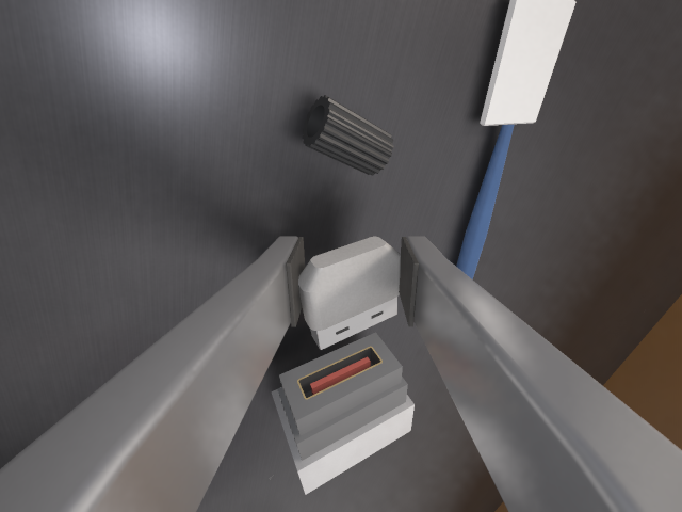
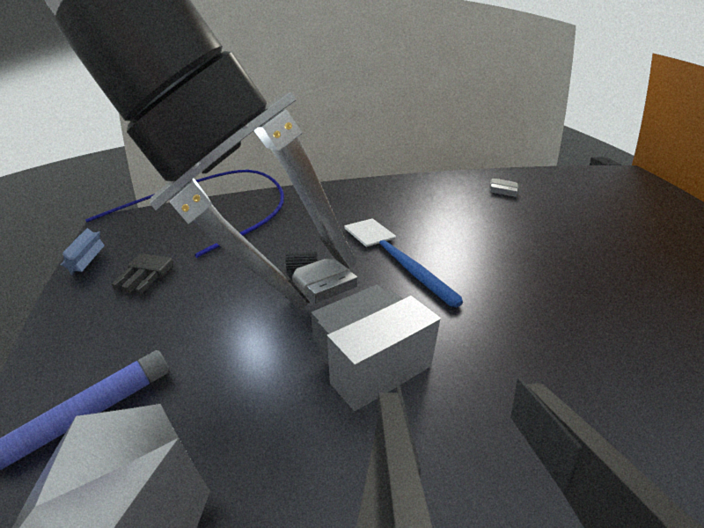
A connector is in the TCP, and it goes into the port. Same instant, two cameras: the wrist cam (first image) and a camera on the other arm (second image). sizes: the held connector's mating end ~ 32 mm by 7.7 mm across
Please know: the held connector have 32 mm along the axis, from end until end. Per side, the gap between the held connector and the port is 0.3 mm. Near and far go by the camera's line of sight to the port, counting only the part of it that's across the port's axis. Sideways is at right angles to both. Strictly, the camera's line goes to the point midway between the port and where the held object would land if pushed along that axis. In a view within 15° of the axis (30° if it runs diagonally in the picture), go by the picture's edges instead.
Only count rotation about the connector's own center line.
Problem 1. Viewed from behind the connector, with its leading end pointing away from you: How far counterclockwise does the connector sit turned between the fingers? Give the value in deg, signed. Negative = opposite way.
29

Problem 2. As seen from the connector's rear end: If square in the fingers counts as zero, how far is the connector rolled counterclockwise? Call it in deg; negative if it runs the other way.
29

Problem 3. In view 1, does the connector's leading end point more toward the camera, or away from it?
away

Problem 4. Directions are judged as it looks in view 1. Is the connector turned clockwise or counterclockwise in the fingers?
counterclockwise

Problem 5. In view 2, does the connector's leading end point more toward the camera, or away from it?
toward
